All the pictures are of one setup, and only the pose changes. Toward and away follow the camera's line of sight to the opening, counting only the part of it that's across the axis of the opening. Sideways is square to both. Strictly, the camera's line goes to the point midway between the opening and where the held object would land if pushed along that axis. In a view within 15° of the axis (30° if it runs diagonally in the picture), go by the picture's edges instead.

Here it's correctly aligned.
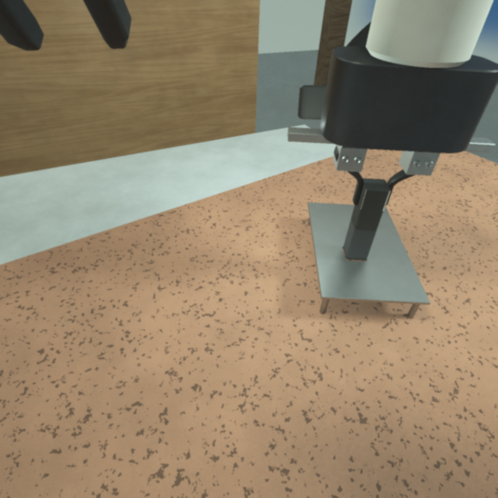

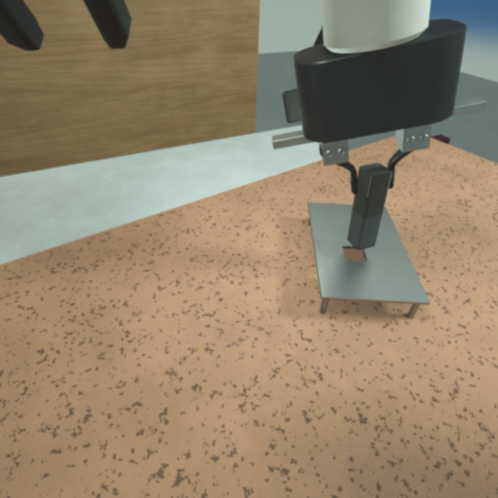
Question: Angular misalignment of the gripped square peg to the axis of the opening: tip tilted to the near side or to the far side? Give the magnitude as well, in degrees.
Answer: 1° to the near side
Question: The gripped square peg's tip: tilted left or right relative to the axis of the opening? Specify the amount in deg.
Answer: 5° right
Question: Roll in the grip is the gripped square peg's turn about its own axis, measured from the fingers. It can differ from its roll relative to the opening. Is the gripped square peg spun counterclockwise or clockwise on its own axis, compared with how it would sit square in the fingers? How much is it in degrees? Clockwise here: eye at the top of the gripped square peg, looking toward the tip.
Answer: 21° counterclockwise
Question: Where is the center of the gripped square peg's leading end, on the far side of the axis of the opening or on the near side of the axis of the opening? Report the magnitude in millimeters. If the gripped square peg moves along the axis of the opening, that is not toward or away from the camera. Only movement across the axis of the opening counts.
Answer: 5 mm to the far side
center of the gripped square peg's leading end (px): (360, 242)
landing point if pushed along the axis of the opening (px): (358, 250)
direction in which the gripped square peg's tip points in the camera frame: [0.03, 0.79, 0.62]

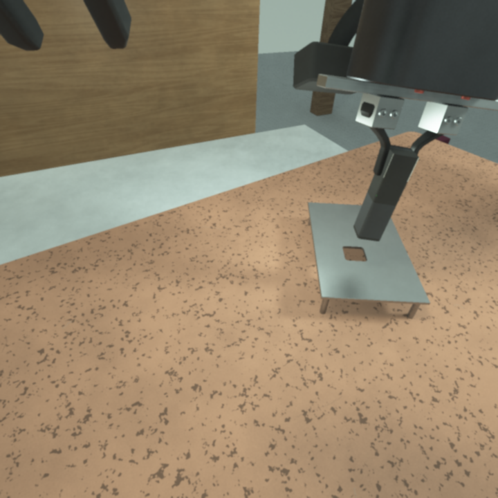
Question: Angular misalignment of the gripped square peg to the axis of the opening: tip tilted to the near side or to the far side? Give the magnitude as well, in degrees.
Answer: 5° to the near side
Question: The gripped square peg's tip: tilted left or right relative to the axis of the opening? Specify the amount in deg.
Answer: 5° left
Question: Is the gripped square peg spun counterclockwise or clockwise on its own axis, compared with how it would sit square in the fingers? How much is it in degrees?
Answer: 17° clockwise
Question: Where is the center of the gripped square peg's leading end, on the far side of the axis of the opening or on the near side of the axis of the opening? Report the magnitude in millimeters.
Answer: 11 mm to the near side
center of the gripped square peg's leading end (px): (366, 233)
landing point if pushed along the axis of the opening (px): (356, 262)
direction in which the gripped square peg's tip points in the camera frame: [-0.16, 0.78, 0.60]

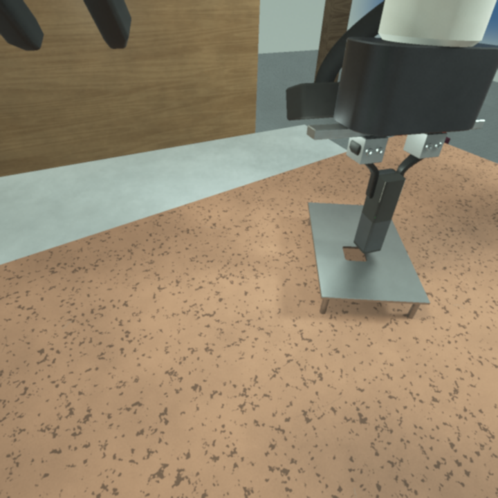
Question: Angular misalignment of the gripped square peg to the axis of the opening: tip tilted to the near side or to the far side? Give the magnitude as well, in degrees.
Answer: 0°
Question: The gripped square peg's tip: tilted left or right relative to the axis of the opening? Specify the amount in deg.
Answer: 1° right
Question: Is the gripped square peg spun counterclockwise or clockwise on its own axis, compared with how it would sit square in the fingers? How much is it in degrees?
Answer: 0°
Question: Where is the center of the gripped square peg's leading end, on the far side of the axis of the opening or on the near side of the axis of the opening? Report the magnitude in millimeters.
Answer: 6 mm to the far side
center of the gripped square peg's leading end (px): (367, 245)
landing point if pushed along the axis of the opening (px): (364, 252)
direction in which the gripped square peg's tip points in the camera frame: [-0.03, 0.77, 0.64]

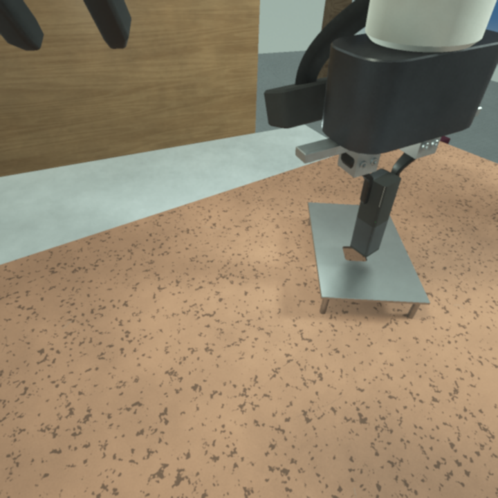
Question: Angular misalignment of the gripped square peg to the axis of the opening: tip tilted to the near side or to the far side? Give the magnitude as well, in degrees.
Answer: 5° to the far side
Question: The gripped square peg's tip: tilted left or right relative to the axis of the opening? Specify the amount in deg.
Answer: 2° right
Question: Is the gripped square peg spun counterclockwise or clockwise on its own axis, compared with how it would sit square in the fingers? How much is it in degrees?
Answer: 11° counterclockwise
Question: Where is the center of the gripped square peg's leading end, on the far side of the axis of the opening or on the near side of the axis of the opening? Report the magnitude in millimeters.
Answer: 3 mm to the near side
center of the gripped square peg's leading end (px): (364, 247)
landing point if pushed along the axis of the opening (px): (360, 258)
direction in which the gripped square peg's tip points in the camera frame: [0.02, 0.72, 0.70]
